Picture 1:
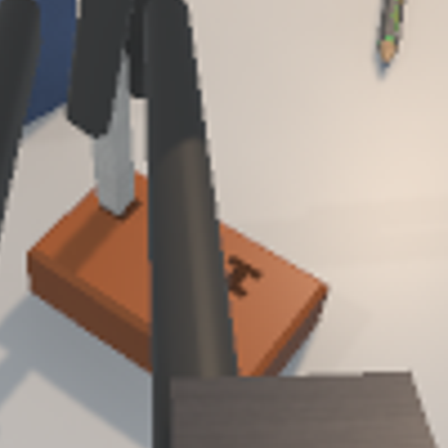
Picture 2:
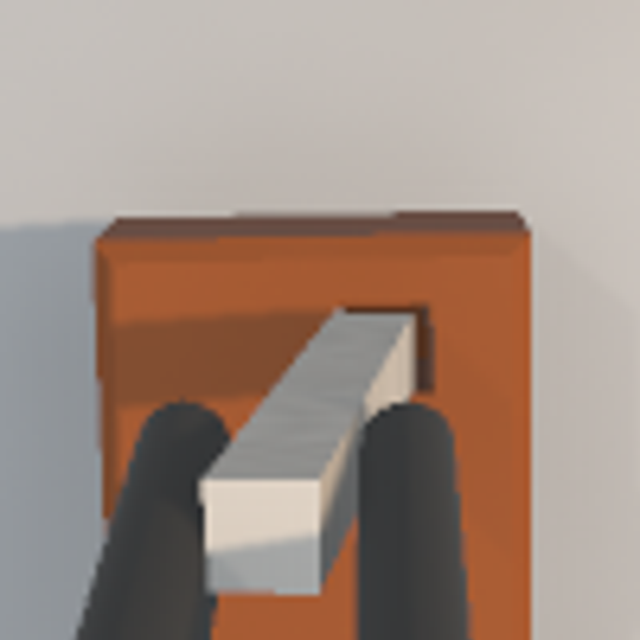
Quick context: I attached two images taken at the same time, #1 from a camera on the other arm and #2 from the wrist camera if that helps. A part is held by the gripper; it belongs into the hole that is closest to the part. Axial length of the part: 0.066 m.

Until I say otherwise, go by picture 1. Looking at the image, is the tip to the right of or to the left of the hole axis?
Left

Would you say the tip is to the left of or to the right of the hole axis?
Left

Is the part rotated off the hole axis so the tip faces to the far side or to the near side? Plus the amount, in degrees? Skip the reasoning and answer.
5 degrees to the far side

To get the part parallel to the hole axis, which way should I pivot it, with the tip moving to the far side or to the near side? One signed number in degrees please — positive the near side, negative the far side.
5

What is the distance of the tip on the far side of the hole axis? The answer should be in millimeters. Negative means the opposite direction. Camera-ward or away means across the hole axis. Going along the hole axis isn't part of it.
-1

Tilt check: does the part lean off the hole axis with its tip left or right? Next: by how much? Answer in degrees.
3 degrees right

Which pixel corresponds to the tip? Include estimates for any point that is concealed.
[116, 199]

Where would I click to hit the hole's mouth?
[120, 204]

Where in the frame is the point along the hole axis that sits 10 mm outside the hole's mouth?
[121, 181]

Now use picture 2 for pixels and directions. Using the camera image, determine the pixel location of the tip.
[373, 351]

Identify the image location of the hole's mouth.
[386, 350]

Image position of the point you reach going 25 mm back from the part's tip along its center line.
[340, 405]

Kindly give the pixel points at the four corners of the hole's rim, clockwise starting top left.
[341, 307], [430, 305], [431, 393], [342, 394]

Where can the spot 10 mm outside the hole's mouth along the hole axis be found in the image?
[386, 369]

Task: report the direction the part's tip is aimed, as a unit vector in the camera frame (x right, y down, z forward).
[0.10, -0.24, 0.97]

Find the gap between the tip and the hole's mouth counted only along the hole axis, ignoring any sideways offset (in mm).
3

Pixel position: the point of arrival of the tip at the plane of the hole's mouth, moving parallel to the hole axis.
[373, 345]

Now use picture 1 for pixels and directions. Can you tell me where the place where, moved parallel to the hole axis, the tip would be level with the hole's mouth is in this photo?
[116, 206]

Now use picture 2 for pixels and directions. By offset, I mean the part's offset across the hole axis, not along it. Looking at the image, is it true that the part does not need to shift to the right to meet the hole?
No

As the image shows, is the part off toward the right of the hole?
No
